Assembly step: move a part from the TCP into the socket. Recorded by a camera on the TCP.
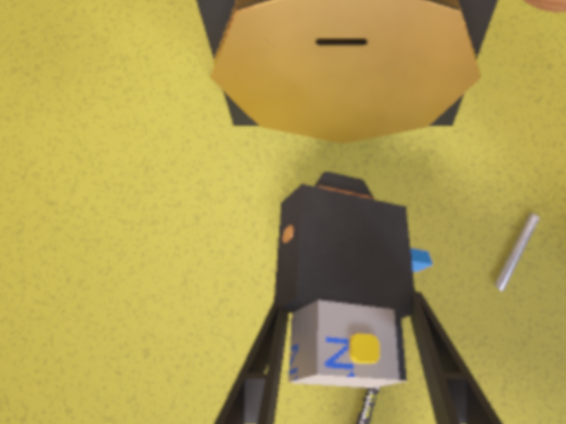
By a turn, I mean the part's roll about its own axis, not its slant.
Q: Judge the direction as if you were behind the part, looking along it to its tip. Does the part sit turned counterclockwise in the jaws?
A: no

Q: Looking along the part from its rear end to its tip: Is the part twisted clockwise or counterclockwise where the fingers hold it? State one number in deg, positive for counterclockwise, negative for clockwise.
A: -27.6

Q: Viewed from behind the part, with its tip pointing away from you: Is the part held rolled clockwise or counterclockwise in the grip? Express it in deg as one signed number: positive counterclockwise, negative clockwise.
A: -27.6
